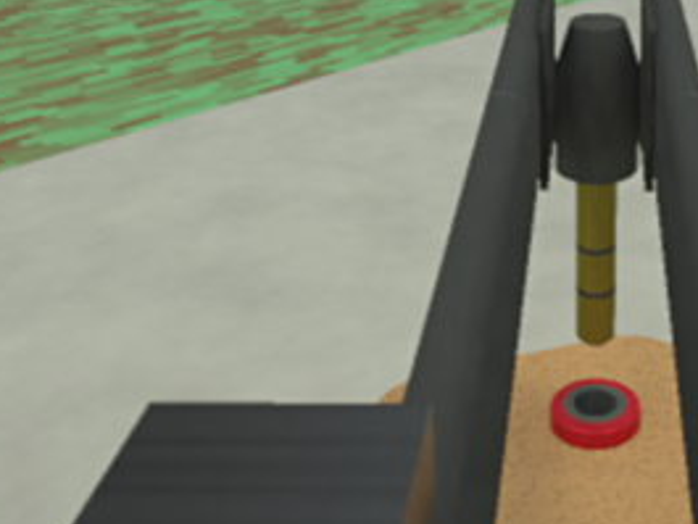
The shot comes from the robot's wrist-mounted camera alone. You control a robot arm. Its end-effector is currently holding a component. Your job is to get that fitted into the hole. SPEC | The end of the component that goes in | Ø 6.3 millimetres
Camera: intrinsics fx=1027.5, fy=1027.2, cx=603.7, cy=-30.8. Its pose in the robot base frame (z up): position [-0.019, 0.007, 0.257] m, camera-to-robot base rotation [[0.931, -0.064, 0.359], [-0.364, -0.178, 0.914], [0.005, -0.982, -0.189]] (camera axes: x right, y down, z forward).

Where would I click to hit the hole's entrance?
(595, 403)
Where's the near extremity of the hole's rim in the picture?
(595, 416)
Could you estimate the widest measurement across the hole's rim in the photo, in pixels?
45 px
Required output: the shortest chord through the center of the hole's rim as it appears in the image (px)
27 px
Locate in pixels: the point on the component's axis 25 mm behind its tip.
(596, 195)
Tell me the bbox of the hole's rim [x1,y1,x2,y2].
[573, 389, 617, 416]
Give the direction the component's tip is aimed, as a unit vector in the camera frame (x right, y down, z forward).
[-0.01, 0.97, 0.26]
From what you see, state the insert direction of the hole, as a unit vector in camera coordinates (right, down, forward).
[-0.01, 0.98, 0.19]
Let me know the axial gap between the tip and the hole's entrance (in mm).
10 mm
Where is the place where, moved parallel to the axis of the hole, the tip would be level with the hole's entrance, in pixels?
(595, 393)
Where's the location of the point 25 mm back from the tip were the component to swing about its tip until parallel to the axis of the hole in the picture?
(596, 190)
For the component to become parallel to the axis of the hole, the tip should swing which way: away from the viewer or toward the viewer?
Toward
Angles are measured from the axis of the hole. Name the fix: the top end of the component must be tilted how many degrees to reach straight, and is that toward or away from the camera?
4 degrees away from the camera
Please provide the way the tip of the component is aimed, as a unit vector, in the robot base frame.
[0.02, 0.07, -1.00]
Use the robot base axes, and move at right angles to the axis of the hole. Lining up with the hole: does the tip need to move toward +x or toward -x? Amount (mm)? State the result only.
-x, 1 mm
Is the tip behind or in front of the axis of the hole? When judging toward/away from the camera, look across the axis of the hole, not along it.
Behind
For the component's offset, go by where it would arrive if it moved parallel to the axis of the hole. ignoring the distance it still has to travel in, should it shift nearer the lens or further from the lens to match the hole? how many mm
nearer the lens, 3 mm
